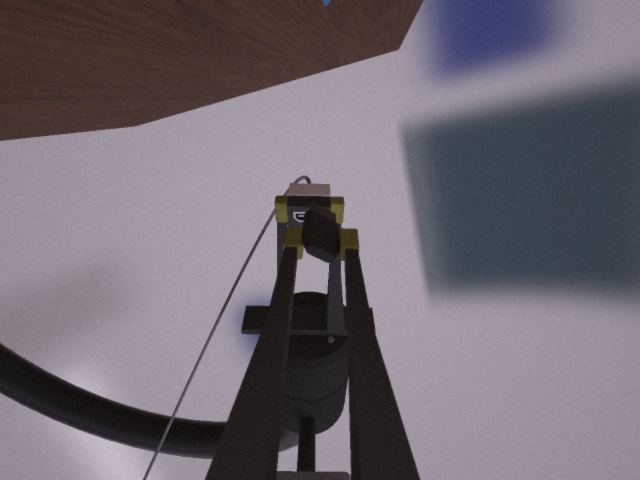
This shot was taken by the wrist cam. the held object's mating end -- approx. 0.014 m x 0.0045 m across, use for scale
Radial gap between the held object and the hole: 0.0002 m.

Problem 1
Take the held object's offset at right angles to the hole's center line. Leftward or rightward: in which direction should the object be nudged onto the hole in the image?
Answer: Leftward
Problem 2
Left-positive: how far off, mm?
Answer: -7 mm
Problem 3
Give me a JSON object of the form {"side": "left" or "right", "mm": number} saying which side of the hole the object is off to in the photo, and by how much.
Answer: {"side": "right", "mm": 7}
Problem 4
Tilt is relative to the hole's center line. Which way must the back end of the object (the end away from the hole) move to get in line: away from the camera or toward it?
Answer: Away from the camera
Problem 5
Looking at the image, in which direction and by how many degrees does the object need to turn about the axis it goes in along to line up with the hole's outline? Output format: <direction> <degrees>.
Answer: counterclockwise 30
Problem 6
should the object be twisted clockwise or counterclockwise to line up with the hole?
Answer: counterclockwise
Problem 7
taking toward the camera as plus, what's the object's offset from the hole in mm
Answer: +9 mm
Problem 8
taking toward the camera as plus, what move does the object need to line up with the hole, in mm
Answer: -9 mm
